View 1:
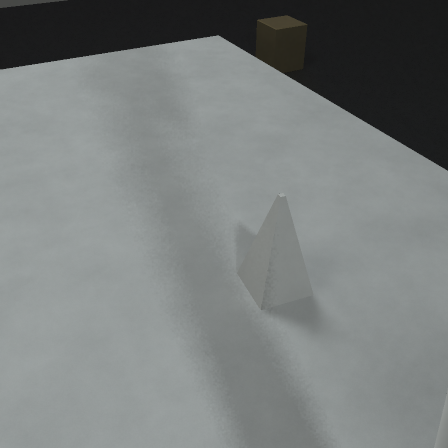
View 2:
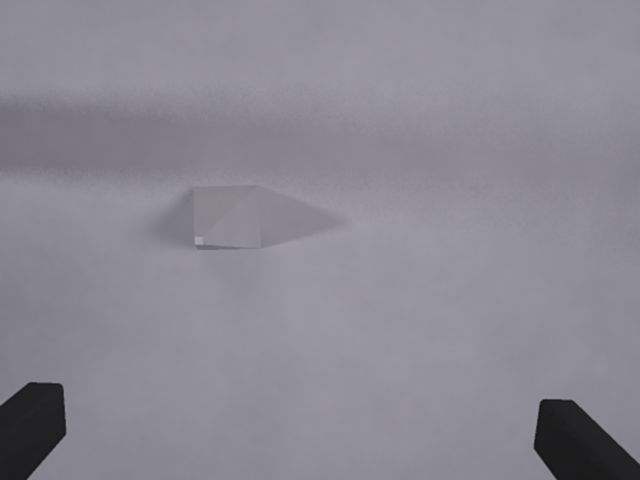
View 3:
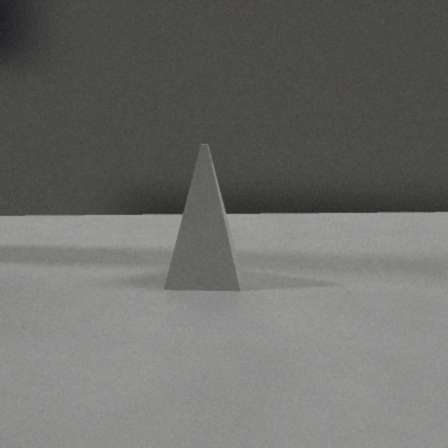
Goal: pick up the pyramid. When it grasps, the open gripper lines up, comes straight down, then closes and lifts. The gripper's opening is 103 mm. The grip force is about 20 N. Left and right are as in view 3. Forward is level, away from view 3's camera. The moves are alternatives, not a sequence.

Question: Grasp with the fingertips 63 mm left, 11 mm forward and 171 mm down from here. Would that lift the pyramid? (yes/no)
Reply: yes

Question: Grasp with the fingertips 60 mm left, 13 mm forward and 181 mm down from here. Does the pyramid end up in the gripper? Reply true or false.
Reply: true

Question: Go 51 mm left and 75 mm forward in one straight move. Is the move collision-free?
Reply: Yes.

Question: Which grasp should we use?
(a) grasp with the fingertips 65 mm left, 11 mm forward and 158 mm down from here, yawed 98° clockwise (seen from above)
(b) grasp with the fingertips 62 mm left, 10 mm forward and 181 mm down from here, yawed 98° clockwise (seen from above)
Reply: (b)

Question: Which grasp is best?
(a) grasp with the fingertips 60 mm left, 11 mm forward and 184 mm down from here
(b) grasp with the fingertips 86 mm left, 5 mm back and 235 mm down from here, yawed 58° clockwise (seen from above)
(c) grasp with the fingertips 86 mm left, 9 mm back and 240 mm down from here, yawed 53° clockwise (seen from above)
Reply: (a)
